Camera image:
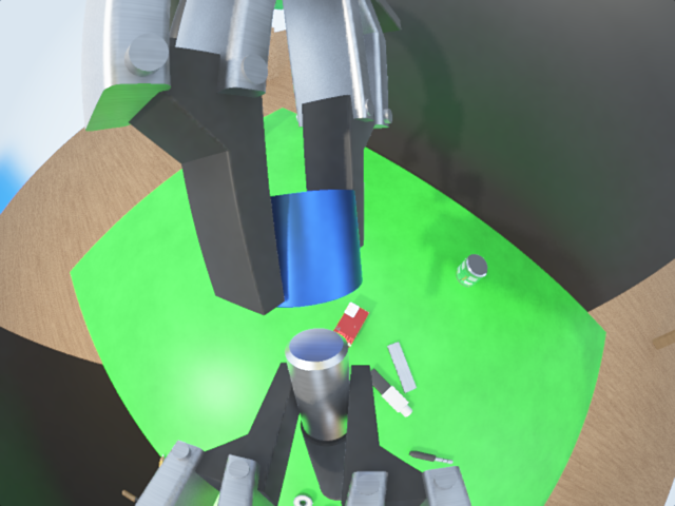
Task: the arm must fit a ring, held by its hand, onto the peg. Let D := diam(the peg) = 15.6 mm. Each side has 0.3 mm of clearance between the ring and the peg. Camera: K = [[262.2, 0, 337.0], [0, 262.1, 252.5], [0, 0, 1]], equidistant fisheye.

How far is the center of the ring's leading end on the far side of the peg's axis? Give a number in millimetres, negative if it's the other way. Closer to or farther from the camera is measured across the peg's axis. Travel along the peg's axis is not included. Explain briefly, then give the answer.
Leading end at [304, 286], peg at [316, 343]
Gap along the axis ≈ 13.7 mm
Pushed straight on, it lands at [310, 333]
Its miss has a component of 10.8 px farther from the camera
Scale that way ≈ 2.44 px/mm
Offset = 10.8 / 2.44 = 4.4 mm
Answer: 4.4
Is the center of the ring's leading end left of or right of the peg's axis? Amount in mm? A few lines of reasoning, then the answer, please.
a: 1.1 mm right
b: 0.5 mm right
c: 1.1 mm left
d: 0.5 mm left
Leading end at [304, 286], peg at [316, 343]
Gap along the axis ≈ 13.7 mm
Pushed straight on, it lands at [310, 333]
Its miss has a component of 4.5 px left
Scale that way ≈ 4.02 px/mm
Offset = 4.5 / 4.02 = 1.1 mm
Answer: c
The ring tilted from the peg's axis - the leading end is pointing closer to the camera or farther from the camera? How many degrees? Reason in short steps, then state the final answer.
If it were straight, the ring would be seen about 64° from end-on
It's seen about 74° from end-on
Its back end leans 74 - 64 = 10° farther from the camera, so its leading end points closer to the camera
Answer: Closer, 10°
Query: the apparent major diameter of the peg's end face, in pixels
54 px
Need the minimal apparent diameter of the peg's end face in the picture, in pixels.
34 px
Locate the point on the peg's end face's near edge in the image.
[318, 361]
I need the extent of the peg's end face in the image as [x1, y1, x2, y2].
[289, 328, 343, 362]
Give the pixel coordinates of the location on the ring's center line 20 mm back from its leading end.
[293, 199]
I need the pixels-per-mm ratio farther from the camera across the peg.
2.6
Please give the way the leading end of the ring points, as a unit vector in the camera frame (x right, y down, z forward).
[0.10, 0.98, 0.17]
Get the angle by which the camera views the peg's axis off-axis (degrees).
51°
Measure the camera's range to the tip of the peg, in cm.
6.5 cm
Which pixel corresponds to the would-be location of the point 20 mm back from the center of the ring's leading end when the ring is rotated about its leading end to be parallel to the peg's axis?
[295, 199]
